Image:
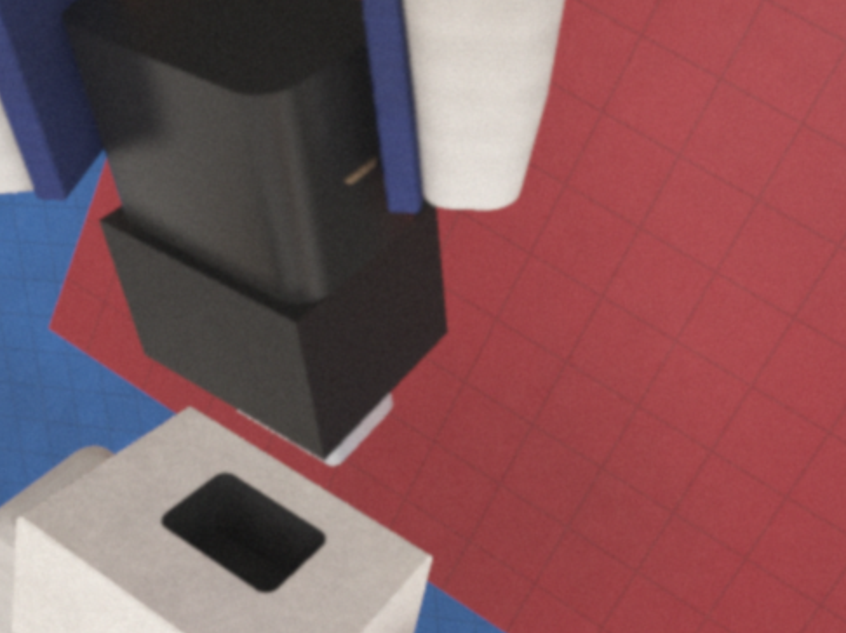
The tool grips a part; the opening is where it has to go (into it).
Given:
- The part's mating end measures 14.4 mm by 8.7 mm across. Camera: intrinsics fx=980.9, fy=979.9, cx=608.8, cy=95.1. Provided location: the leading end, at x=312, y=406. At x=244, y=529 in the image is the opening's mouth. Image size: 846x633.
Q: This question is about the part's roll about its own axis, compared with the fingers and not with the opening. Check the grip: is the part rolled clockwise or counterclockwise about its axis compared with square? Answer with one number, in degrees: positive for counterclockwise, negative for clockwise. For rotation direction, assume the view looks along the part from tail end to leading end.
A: -29
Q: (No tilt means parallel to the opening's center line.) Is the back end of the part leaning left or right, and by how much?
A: Left, 14°
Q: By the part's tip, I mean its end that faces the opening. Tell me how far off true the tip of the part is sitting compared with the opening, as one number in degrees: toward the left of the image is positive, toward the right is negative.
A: -14°
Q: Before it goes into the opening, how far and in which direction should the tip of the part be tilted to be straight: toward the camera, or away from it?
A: 10° toward the camera
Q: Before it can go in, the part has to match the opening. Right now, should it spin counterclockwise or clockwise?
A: counterclockwise
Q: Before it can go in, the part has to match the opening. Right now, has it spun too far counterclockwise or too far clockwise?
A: clockwise
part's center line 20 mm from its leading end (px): x=280, y=258
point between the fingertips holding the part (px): x=257, y=153
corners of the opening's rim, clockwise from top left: x=153, y=520, x=224, y=468, x=332, y=537, x=268, y=598
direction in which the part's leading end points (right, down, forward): [-0.03, 0.83, 0.55]
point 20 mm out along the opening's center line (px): x=268, y=376
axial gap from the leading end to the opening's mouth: 16.9 mm
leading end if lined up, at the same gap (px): x=264, y=401
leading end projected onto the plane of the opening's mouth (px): x=290, y=533
